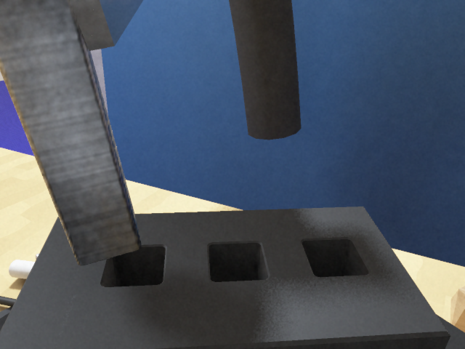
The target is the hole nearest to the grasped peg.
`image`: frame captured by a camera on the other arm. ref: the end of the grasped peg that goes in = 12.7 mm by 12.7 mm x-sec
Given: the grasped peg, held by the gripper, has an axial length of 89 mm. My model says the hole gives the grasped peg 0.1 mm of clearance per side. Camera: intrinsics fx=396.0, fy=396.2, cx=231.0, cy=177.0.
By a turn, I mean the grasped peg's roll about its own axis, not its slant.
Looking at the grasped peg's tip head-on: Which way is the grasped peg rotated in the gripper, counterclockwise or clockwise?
Clockwise
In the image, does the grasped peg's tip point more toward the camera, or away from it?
Away
